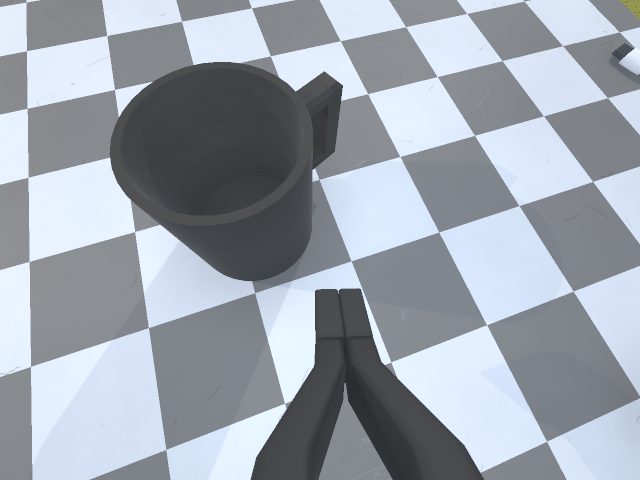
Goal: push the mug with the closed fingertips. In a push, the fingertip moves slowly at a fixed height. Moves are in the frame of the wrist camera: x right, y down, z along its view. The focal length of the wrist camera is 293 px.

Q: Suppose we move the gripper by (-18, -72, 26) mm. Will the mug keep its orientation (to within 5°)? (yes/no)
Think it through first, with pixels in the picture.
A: The push goes from (337, 312) to (293, 140).
In the picture, it goes mostly up.
The center of mass is at (251, 189). Projected to the push's height, it's at (241, 162).
The push's line passes right of the center of mass.
Pushing up, right of the center of mass, turns it counterclockwise.
Answer: no

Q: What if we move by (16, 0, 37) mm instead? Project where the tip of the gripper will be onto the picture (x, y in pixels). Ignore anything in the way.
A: (365, 293)

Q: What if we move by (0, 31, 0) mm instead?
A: (337, 395)

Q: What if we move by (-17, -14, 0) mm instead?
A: (291, 273)

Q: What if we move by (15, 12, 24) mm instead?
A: (367, 325)

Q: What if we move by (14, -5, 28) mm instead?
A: (364, 287)

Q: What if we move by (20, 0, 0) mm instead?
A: (391, 312)
